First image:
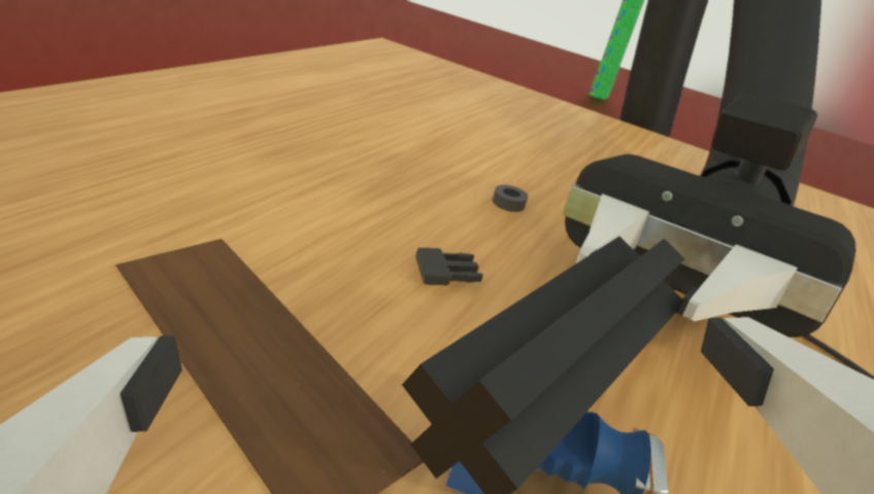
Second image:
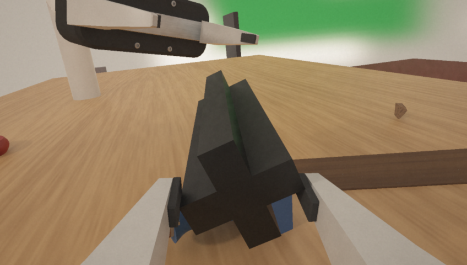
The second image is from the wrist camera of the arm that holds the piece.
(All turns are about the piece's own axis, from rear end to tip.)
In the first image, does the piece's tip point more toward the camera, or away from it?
toward
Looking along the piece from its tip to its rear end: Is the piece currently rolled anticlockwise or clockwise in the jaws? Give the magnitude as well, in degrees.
25 deg clockwise
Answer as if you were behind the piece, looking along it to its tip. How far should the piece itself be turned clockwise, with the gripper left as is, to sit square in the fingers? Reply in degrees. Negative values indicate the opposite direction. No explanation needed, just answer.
25
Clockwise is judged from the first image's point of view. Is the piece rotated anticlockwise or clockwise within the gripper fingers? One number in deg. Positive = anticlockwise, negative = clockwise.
-25
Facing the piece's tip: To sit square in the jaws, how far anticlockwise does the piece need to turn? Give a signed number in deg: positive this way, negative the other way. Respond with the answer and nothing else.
25
